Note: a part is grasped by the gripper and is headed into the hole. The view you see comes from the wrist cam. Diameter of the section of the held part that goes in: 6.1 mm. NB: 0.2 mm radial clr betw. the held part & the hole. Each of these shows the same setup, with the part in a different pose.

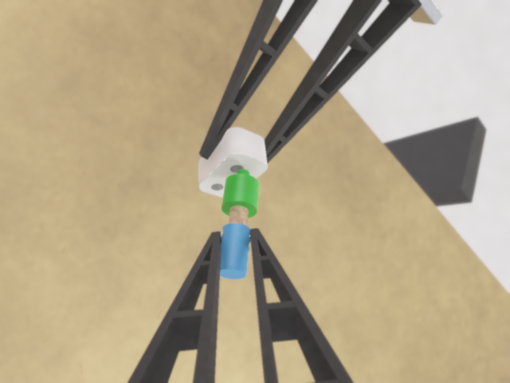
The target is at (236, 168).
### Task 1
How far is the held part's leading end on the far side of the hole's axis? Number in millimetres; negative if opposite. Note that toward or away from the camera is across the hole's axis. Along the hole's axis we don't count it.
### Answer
0.2
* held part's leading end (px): (243, 172)

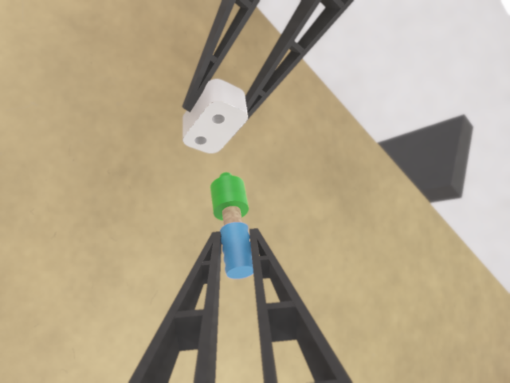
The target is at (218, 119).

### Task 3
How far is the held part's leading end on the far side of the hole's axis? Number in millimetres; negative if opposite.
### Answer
10.4
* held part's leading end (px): (225, 176)

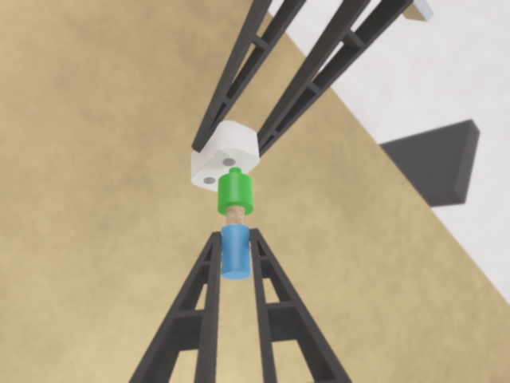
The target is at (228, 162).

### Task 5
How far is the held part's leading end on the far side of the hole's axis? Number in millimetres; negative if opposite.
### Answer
-0.6
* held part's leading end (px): (235, 170)

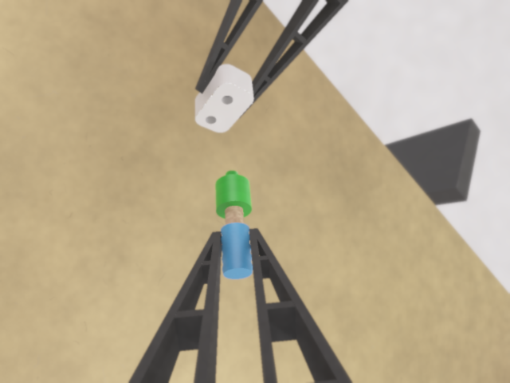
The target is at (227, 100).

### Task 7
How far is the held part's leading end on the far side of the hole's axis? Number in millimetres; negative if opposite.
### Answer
0.0
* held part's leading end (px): (231, 173)

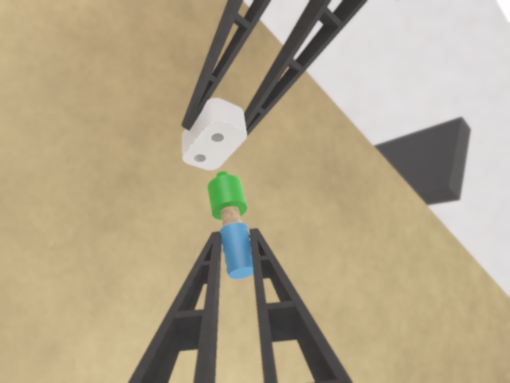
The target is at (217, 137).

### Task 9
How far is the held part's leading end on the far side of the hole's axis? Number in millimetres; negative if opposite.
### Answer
3.2
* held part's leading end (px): (222, 174)

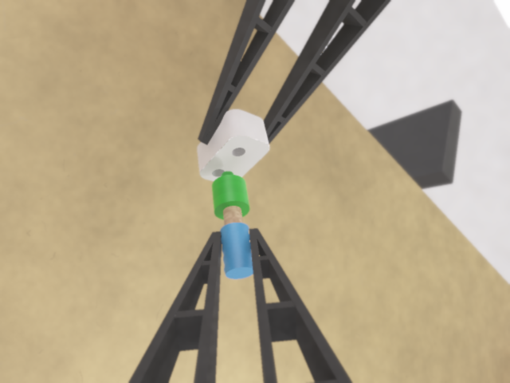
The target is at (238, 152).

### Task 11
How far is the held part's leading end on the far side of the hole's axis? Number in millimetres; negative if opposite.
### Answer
9.2
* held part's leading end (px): (227, 174)

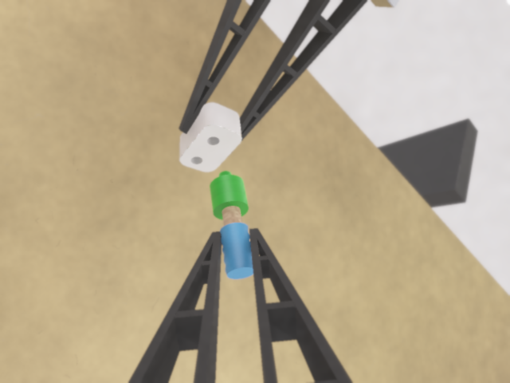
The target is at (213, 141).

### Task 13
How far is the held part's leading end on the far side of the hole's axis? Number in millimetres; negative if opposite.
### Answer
-2.6
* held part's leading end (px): (225, 174)

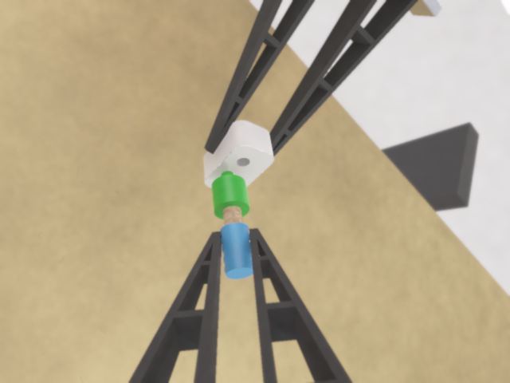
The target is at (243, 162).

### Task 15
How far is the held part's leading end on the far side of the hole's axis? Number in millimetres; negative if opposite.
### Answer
4.3
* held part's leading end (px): (227, 174)
